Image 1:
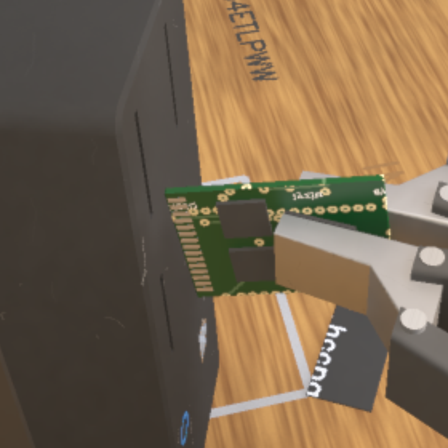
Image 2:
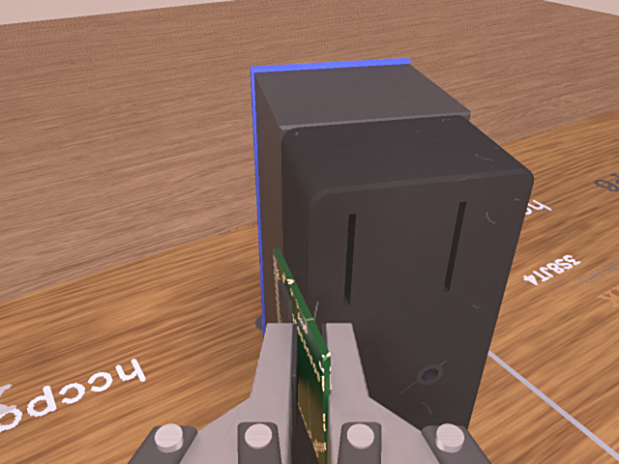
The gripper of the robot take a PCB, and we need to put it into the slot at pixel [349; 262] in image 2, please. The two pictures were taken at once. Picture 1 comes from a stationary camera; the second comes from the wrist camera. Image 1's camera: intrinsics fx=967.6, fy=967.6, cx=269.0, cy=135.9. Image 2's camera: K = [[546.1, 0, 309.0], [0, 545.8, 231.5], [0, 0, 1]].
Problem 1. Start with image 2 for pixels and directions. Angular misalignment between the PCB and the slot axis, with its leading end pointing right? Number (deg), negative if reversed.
-5

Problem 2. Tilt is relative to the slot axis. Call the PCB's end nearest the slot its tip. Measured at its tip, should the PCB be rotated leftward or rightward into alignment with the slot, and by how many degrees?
Rightward, 5°
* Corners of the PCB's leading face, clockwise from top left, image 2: (272, 248), (278, 247), (285, 351), (279, 352)
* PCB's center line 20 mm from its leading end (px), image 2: (298, 348)
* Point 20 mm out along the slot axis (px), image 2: (370, 307)
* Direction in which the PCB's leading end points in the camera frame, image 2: [-0.26, -0.42, 0.87]
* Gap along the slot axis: 13 mm
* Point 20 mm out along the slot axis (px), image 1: (230, 172)
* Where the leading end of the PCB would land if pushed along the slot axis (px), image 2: (271, 272)

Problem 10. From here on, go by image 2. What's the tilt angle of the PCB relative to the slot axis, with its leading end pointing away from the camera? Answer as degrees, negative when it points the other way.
6
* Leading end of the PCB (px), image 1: (182, 245)
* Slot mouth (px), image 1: (144, 166)
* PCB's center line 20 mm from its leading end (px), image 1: (275, 240)
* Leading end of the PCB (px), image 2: (279, 302)

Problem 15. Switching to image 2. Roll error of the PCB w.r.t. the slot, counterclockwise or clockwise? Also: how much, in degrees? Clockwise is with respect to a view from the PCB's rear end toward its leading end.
1° counterclockwise

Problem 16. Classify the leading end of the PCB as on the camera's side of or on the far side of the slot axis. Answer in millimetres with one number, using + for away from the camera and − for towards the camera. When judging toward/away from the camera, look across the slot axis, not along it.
-7

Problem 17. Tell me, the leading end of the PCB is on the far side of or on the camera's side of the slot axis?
Camera's side
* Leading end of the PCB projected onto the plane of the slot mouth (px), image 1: (121, 241)
